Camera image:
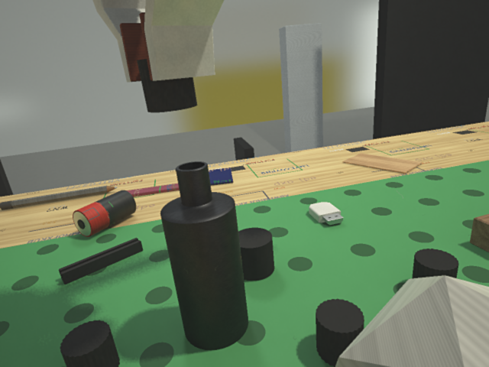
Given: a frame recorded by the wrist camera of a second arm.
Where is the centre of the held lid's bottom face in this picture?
(172, 108)
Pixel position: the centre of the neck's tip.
(191, 165)
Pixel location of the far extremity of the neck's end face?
(190, 161)
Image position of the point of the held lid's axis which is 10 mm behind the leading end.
(168, 84)
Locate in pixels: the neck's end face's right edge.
(207, 163)
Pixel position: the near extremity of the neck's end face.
(192, 170)
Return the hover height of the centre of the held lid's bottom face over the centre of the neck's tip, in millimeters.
25.4 mm
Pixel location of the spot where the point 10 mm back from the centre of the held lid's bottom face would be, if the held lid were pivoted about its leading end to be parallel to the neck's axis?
(168, 83)
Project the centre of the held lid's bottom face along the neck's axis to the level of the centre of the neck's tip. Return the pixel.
(182, 164)
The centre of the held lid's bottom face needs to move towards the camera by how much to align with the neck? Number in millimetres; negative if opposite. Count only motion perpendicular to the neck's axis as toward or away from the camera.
3.9
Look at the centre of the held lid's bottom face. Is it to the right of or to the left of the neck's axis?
left
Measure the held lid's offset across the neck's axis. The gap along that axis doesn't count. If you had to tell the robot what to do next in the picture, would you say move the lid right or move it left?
I'd say move it right.
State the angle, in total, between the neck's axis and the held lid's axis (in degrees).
1 degree
